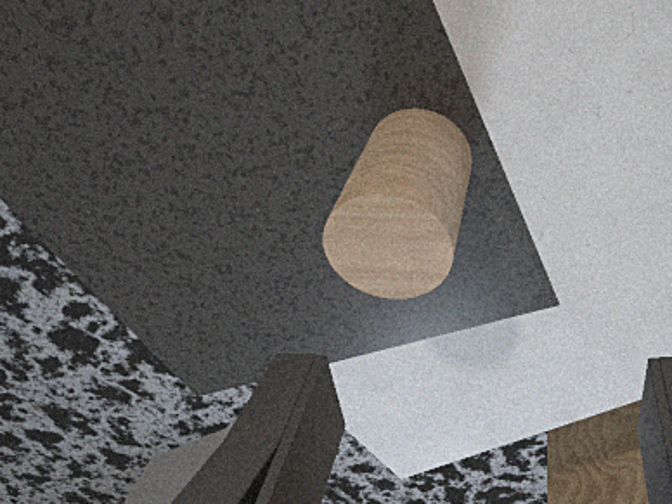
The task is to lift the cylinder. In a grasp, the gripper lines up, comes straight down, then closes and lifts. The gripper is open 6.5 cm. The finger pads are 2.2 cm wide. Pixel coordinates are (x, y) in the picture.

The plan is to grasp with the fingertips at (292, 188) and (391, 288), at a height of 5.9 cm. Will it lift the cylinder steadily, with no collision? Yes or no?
No
